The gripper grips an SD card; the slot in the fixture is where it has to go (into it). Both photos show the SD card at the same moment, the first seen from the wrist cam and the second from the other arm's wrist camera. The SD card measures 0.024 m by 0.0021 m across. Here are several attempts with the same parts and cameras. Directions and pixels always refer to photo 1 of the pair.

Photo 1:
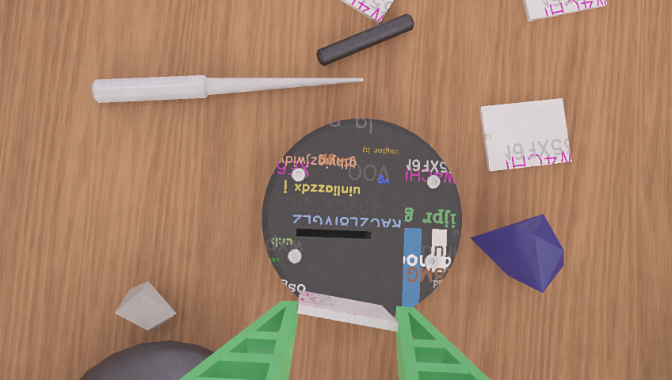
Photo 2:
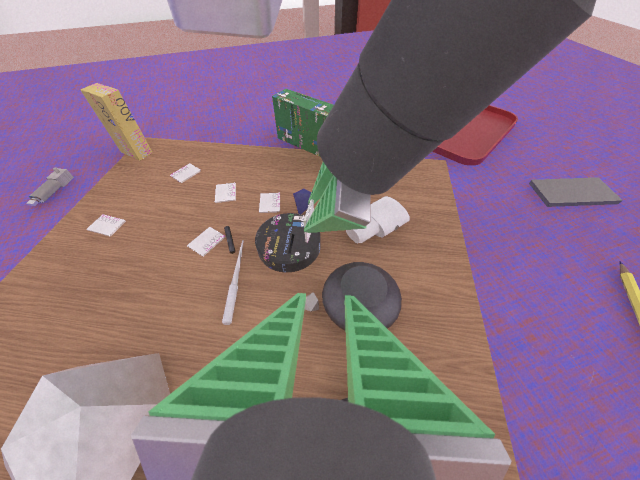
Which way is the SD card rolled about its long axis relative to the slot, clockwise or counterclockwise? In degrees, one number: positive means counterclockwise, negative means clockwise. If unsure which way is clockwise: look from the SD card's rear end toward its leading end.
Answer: -8
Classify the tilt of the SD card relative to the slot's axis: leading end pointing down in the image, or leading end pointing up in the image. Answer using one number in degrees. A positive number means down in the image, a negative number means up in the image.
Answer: 0
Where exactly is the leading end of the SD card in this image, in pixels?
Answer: [340, 301]
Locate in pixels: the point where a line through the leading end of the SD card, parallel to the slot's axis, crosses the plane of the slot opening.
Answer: [332, 293]

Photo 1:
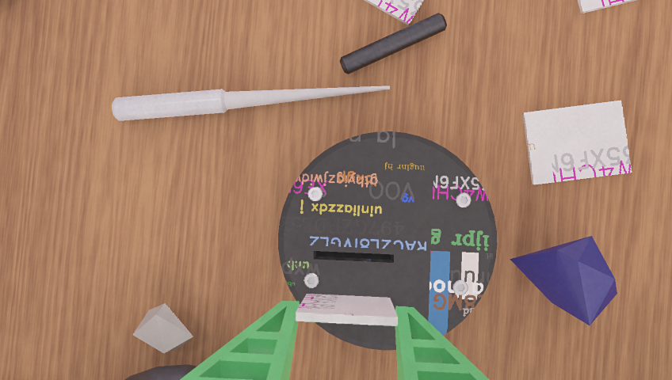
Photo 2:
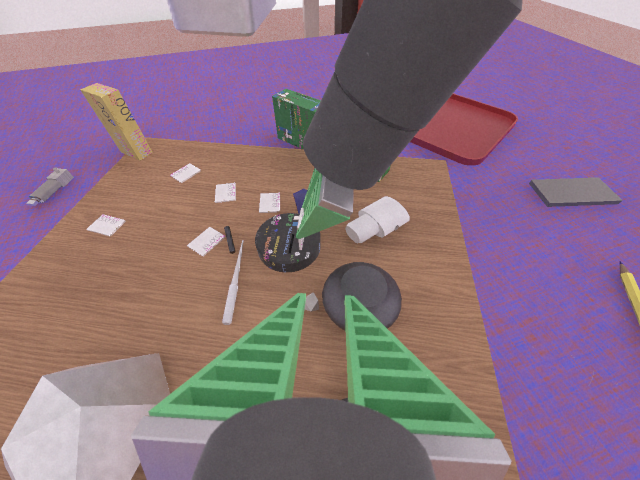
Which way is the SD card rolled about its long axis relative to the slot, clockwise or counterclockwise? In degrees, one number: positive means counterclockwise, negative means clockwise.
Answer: 0
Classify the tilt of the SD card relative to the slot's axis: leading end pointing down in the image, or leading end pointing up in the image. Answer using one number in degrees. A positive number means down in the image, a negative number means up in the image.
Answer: 0
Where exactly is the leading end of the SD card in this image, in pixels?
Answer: [348, 299]
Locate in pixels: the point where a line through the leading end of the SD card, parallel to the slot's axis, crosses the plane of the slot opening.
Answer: [348, 295]

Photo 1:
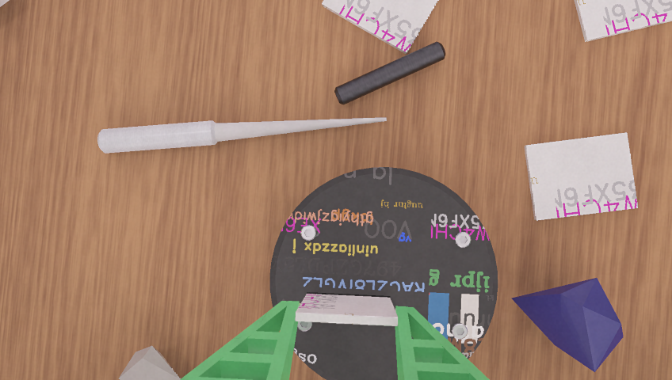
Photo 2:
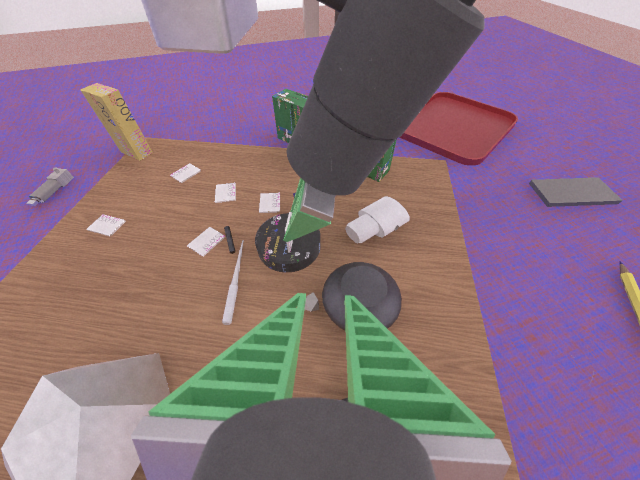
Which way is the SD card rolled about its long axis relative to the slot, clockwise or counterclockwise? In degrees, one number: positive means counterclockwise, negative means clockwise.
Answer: 0
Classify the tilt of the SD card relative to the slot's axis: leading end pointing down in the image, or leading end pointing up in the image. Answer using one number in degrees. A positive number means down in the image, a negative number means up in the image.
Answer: 0
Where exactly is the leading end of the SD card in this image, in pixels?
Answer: [348, 299]
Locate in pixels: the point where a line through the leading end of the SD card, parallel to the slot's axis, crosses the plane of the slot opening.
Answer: [348, 298]
